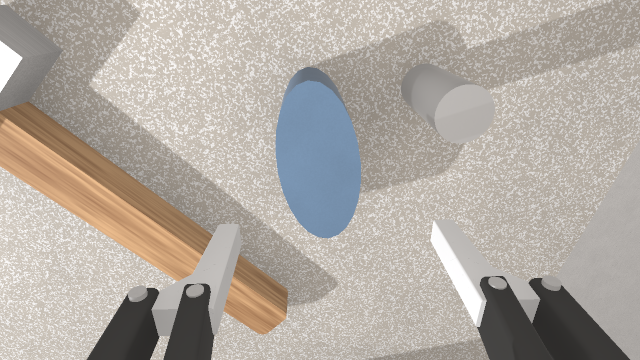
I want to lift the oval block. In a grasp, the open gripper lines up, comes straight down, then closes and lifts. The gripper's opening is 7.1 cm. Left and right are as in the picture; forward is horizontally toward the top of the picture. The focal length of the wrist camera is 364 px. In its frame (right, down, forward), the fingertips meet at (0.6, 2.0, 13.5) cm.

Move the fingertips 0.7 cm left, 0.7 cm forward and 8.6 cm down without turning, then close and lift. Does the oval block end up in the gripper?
Yes

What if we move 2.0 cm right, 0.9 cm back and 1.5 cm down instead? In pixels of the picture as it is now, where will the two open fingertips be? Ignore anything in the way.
(296, 230) and (464, 227)

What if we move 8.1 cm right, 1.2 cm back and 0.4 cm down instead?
(449, 250) and (623, 246)

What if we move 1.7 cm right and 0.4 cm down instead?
(287, 228) and (472, 224)

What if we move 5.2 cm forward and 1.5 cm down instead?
(233, 82) and (438, 81)

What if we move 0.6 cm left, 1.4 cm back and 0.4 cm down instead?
(229, 258) and (408, 254)

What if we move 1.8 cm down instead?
(247, 210) and (418, 207)

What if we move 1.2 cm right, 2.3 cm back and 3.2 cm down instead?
(281, 236) and (429, 233)

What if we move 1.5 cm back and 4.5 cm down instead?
(258, 209) and (399, 207)
